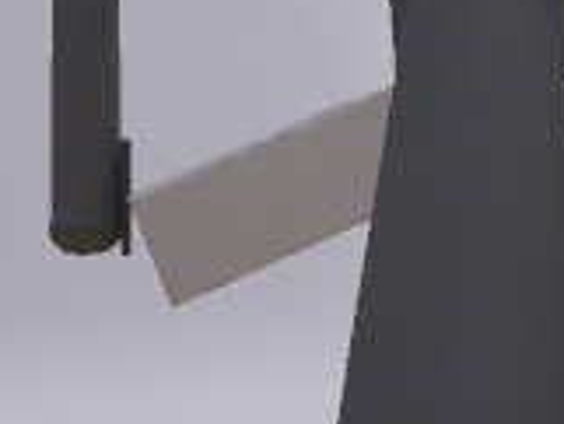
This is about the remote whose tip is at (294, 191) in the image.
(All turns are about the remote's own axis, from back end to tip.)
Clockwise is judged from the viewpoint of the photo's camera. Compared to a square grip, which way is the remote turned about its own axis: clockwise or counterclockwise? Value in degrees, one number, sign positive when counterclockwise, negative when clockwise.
21.1
